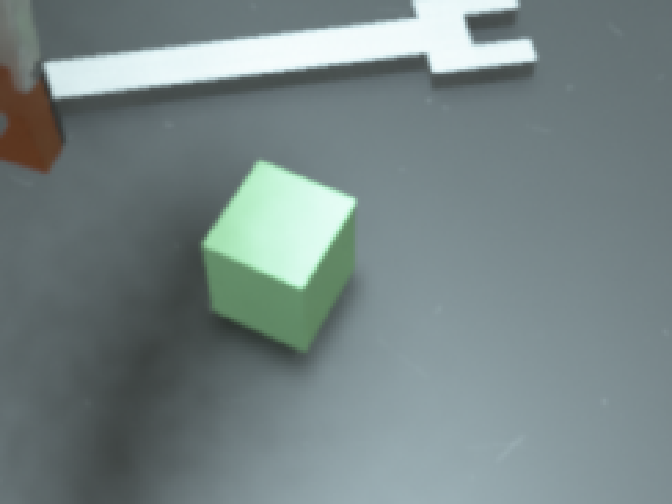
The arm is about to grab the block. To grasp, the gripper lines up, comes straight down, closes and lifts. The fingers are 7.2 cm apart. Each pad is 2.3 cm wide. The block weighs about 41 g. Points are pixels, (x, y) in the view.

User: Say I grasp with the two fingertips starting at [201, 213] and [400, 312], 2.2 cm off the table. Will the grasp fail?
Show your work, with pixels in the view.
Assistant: Way in: clear.
The fingers overlap it by 1.7 cm from their tips.
Width at the pads: 3.2 cm
Once gripped, the pads press on it head-on.
Weight: about 41 g
Center of mass: [282, 256], 0.1 cm horizontally from the middle of where it's gripped
The pads can hold that.
Answer: No
